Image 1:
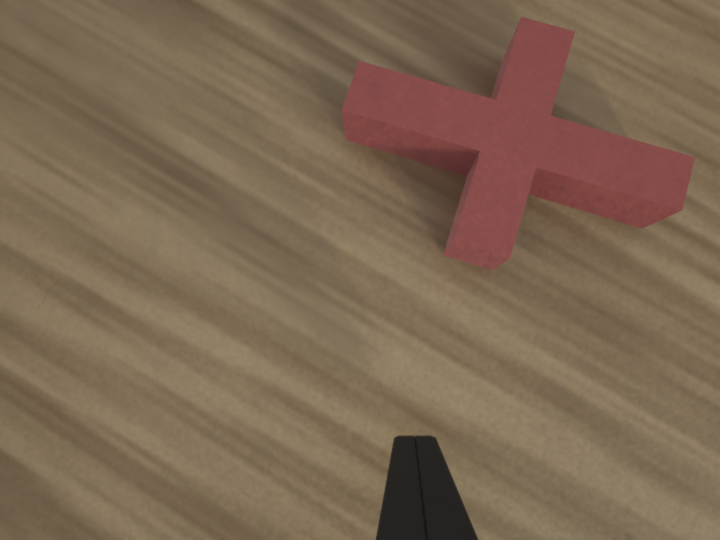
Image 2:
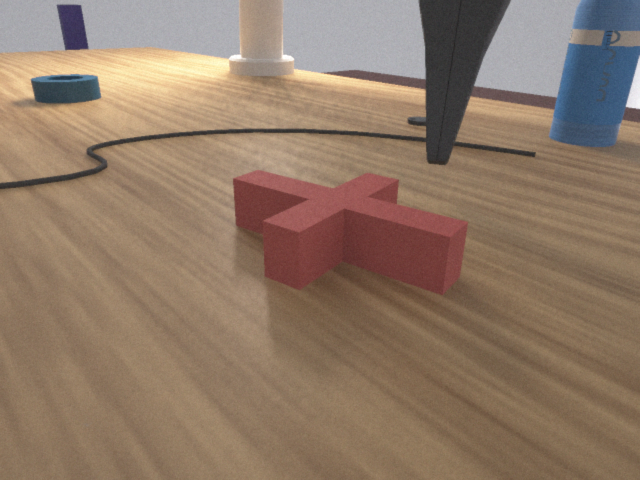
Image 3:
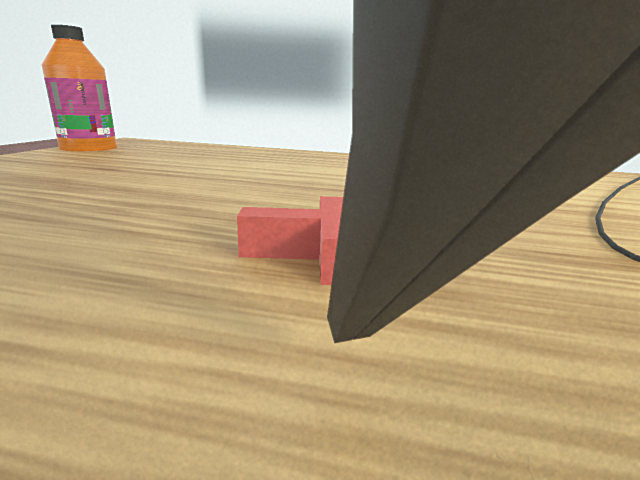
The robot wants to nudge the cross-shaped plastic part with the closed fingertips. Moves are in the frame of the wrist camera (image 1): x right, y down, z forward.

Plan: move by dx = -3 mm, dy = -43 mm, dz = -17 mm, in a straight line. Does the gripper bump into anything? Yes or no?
No
